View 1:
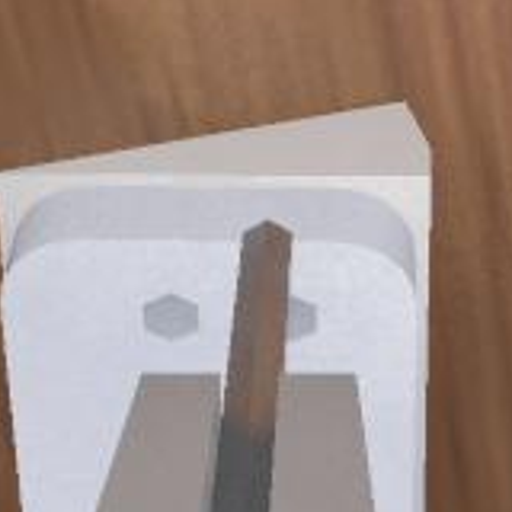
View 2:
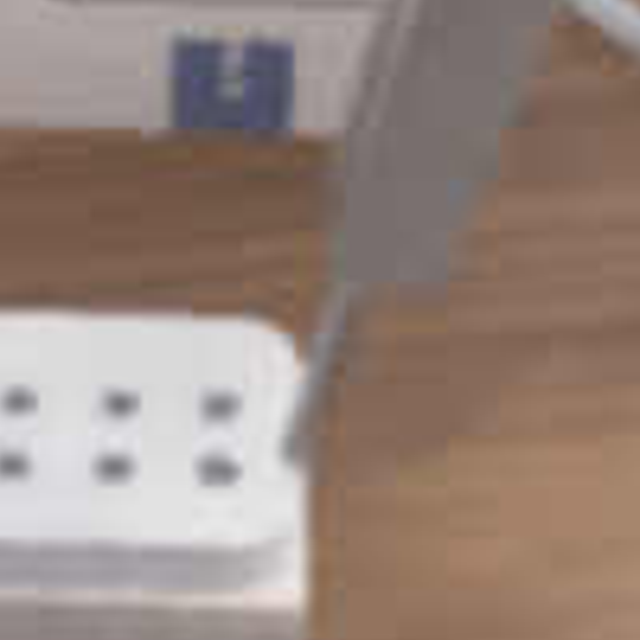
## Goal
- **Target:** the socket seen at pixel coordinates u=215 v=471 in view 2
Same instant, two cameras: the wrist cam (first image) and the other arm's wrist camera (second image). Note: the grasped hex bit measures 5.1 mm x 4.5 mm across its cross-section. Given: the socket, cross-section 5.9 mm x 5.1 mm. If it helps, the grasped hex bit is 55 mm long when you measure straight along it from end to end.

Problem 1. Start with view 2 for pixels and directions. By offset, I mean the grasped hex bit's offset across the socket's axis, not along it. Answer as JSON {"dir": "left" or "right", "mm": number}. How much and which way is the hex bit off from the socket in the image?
{"dir": "right", "mm": 9}

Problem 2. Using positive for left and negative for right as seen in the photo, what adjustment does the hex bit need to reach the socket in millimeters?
+9 mm

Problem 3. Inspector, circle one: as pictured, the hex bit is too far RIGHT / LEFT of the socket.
Right

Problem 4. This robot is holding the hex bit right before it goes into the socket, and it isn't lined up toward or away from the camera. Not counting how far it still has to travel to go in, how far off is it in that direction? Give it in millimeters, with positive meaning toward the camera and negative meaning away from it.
-2 mm

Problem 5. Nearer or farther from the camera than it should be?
farther

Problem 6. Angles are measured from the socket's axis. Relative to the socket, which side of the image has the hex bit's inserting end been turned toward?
Left
